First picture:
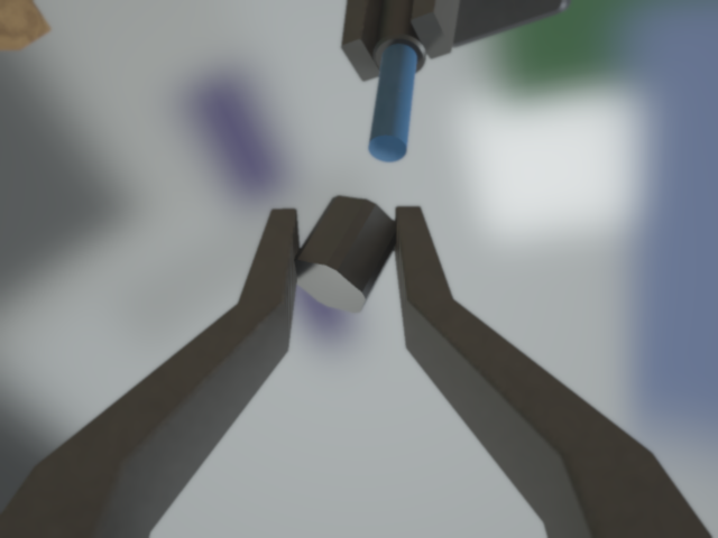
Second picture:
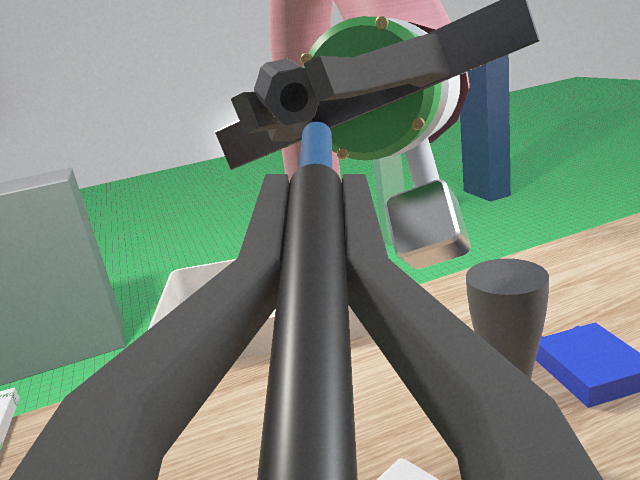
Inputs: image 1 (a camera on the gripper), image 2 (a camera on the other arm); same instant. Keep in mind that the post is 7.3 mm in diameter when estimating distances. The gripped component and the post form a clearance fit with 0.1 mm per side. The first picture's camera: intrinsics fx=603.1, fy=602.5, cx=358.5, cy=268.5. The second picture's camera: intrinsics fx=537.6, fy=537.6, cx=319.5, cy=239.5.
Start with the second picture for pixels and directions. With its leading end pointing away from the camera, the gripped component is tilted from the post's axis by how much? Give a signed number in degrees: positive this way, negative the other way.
-10
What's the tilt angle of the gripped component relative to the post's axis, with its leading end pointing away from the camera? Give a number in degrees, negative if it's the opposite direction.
-10
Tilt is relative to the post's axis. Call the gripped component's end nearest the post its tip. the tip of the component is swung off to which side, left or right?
right
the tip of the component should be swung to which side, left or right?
left
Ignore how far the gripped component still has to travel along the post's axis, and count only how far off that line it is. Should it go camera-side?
No.
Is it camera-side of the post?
Yes.
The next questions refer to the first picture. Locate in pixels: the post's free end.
(387, 149)
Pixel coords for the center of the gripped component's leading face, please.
(365, 221)
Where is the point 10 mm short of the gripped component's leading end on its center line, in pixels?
(340, 263)
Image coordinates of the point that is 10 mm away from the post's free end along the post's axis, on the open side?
(381, 191)
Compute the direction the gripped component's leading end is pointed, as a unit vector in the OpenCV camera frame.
[0.44, -0.78, 0.45]
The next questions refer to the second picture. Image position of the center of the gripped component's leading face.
(294, 97)
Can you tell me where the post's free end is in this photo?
(316, 135)
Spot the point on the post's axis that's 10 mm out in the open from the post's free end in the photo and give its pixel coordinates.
(317, 119)
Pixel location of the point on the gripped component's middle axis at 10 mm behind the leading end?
(285, 89)
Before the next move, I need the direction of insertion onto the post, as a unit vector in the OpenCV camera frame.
[-0.01, 0.58, -0.82]
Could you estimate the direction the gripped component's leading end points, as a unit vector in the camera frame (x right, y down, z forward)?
[0.29, 0.44, -0.85]
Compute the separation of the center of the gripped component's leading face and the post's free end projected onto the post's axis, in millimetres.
12 mm
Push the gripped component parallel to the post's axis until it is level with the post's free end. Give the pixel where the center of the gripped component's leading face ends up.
(292, 114)
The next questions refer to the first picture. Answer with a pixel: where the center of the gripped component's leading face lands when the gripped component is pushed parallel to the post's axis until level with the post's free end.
(372, 174)
